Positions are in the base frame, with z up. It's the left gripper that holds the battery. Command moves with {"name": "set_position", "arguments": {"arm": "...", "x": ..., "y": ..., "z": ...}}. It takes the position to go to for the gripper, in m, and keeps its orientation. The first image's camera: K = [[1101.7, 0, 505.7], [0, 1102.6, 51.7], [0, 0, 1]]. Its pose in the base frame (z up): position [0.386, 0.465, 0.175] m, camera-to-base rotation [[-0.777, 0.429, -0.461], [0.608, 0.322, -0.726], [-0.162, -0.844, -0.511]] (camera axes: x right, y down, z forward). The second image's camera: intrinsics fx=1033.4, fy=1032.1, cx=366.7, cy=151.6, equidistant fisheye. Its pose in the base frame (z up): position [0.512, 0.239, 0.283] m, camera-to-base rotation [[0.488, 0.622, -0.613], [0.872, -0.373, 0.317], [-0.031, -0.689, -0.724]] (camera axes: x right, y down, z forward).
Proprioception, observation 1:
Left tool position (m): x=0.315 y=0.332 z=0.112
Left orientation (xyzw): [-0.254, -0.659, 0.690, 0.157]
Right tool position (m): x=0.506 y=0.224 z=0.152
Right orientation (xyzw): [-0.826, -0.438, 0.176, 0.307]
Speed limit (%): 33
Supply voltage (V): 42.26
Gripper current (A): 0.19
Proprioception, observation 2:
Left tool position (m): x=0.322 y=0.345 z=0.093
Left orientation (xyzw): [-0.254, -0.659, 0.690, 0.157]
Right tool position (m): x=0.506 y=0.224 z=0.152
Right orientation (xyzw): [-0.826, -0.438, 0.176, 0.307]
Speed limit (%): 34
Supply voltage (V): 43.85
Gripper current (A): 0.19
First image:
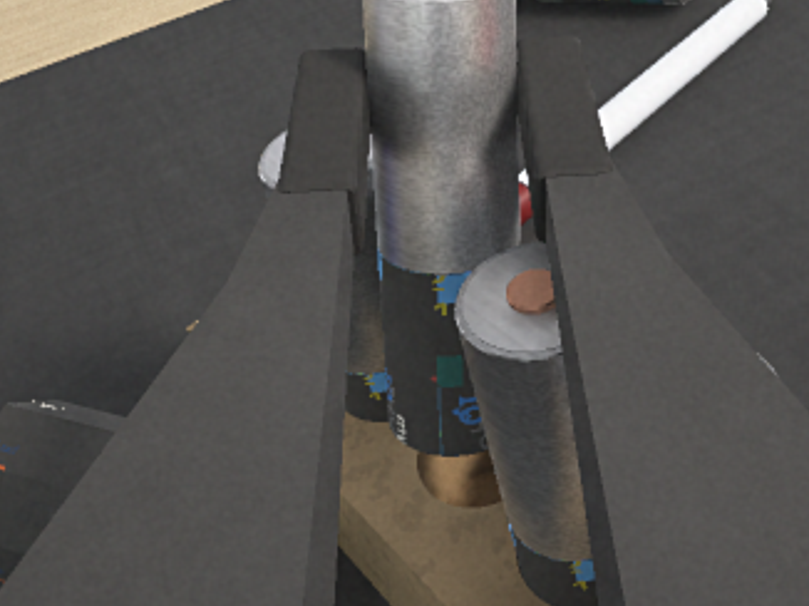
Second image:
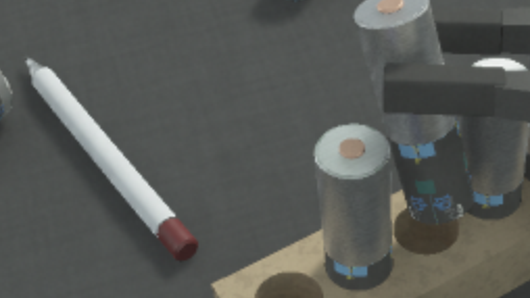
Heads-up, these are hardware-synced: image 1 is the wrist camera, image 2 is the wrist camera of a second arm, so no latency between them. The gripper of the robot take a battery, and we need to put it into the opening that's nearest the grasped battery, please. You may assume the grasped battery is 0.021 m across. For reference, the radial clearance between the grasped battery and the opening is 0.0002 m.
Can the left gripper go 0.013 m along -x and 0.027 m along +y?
{"name": "set_position", "arguments": {"arm": "left", "x": 0.309, "y": 0.372, "z": 0.093}}
